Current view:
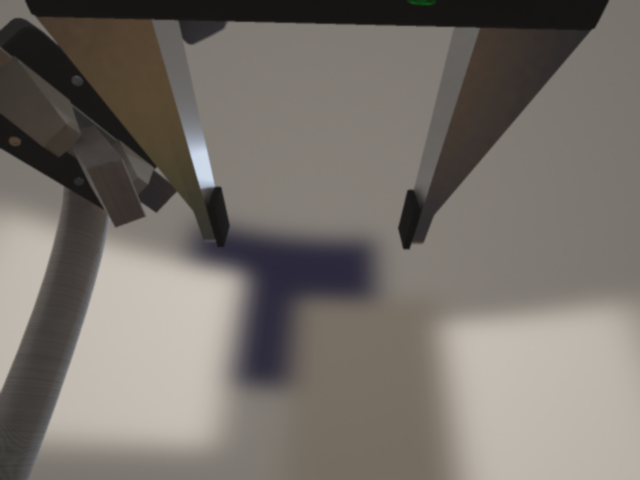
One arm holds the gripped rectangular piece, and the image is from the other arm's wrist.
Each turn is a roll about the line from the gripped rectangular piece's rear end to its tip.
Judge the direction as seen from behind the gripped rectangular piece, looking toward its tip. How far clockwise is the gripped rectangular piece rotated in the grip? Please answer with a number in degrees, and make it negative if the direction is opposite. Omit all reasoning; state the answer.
-31
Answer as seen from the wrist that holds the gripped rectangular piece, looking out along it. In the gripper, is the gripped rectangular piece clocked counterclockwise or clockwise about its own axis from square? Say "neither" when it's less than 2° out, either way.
counterclockwise
